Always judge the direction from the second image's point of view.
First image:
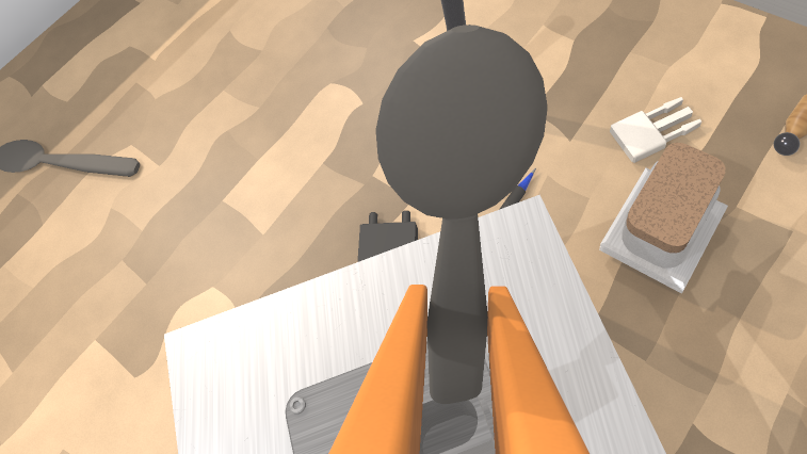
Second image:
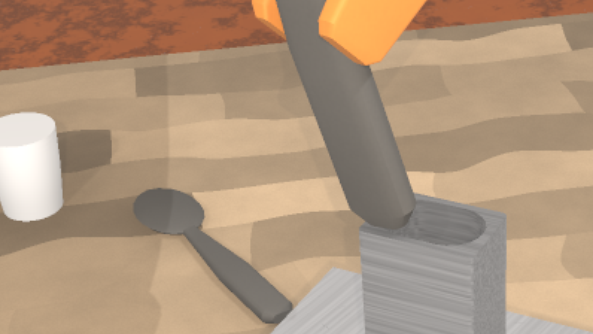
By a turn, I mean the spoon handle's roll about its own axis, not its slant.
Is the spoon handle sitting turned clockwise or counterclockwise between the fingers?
counterclockwise
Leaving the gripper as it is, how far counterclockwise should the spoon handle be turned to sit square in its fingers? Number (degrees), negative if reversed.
-12
